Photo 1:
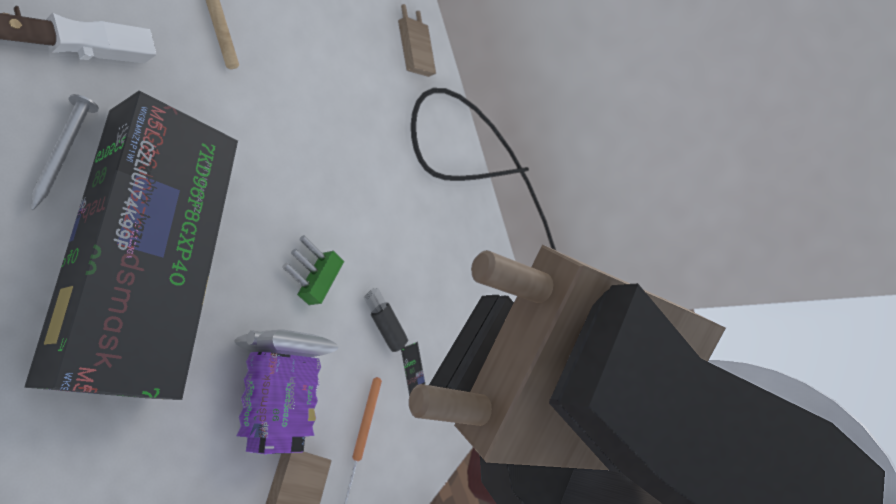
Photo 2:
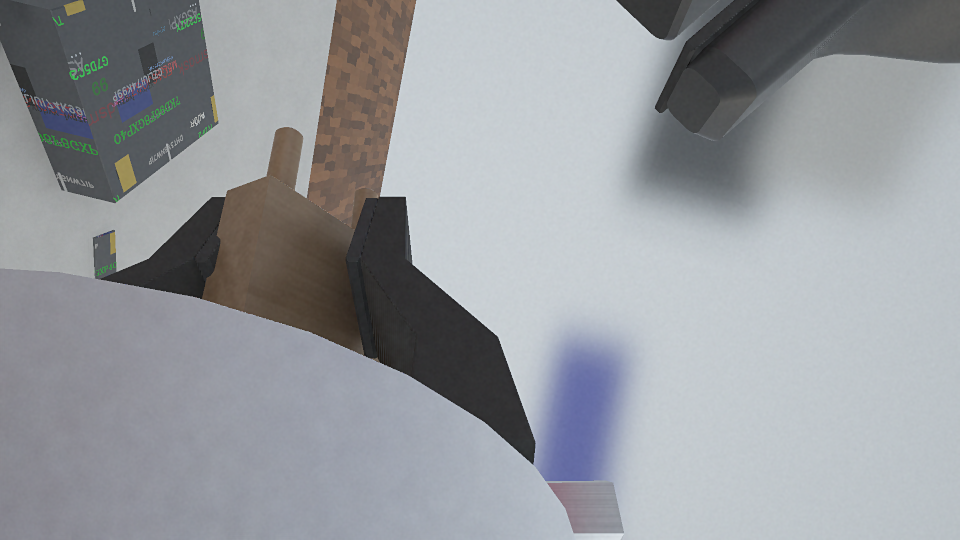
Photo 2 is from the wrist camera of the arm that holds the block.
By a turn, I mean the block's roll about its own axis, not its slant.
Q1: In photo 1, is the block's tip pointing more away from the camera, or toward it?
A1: Toward

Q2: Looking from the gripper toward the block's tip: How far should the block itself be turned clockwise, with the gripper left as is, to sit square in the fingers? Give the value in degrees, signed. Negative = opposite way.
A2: 27

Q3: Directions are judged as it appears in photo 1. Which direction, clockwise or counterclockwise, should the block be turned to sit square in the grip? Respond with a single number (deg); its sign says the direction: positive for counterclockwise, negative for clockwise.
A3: 27

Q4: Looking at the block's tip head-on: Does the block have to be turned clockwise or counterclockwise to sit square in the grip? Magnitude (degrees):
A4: Counterclockwise, 27 degrees
